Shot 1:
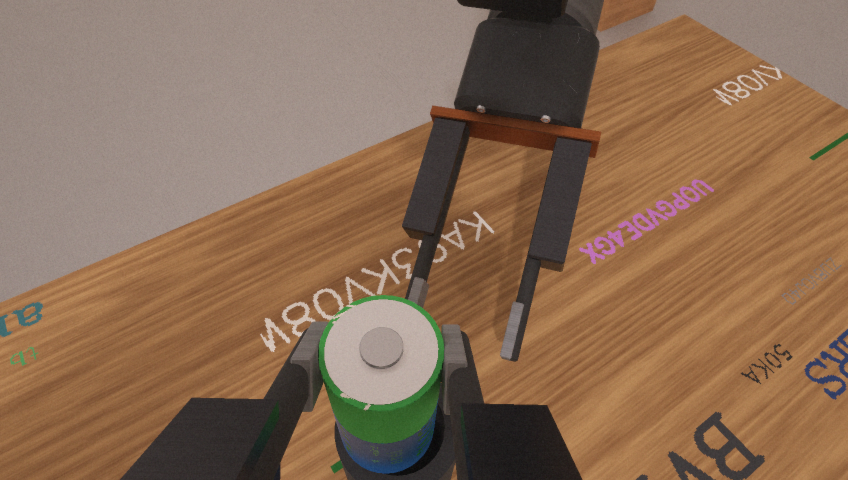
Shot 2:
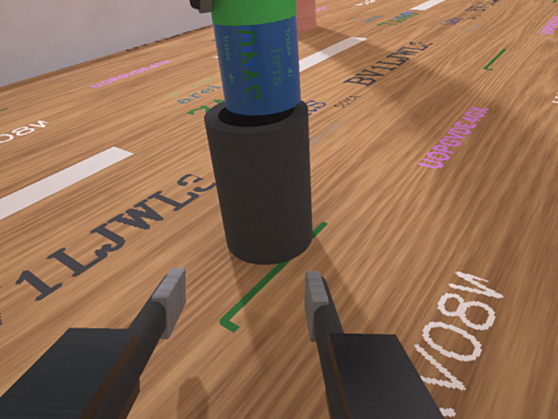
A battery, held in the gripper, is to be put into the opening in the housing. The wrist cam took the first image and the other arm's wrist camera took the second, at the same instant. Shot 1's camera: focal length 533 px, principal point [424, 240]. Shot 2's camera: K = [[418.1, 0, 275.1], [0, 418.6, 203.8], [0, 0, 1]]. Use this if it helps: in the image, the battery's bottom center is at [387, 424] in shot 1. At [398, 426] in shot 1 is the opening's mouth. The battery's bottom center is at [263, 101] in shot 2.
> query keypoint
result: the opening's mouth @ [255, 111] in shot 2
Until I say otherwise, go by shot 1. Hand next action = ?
Shift the battery 4 mm to the right. Then slide it straight in.

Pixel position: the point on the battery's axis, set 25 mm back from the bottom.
[385, 398]

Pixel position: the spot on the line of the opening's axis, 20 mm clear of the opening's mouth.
[397, 406]

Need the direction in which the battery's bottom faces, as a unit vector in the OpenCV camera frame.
[-0.03, 0.60, 0.80]

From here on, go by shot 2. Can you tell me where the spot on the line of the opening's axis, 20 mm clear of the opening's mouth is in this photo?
[250, 65]

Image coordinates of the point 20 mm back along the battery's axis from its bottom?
[258, 54]

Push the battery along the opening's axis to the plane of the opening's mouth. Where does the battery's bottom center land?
[263, 109]

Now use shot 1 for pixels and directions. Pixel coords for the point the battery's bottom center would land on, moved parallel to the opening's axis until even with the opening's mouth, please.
[387, 427]

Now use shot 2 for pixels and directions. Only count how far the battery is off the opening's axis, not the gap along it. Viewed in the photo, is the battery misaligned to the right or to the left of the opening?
Right

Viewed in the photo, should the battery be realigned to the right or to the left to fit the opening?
Left
